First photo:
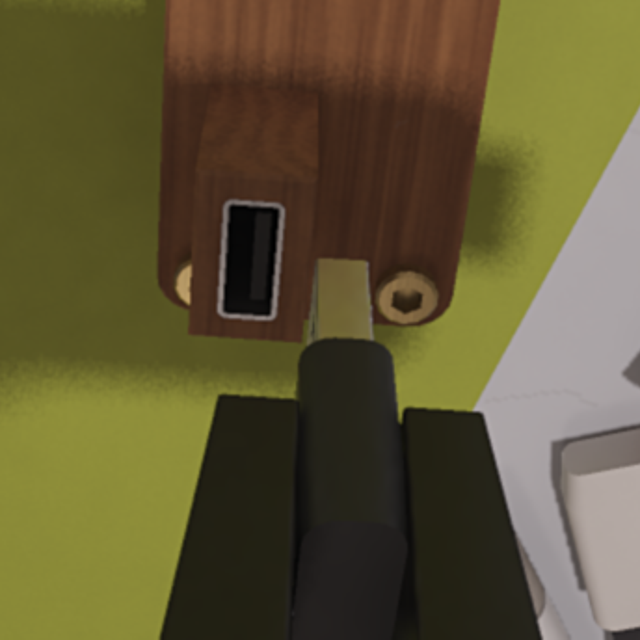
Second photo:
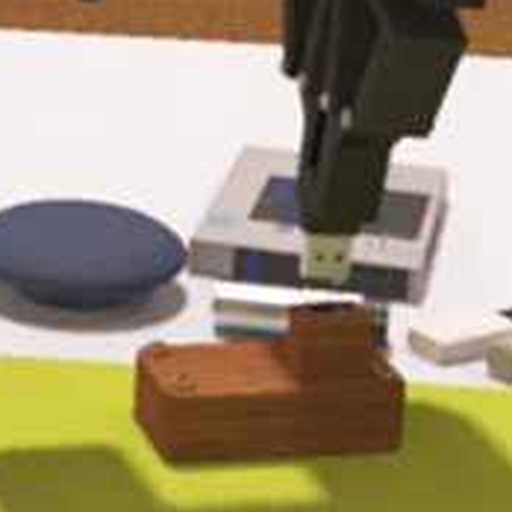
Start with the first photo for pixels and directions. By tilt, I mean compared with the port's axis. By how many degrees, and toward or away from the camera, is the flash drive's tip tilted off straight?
4 degrees, toward the camera.
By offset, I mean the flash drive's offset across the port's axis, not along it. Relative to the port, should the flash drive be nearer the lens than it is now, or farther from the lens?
Nearer
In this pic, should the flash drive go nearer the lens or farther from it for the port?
Nearer
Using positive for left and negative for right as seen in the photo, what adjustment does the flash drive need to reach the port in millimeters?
+8 mm
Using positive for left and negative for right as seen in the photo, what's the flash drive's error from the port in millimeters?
-8 mm
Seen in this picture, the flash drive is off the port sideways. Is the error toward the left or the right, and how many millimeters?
Toward the right, 8 mm
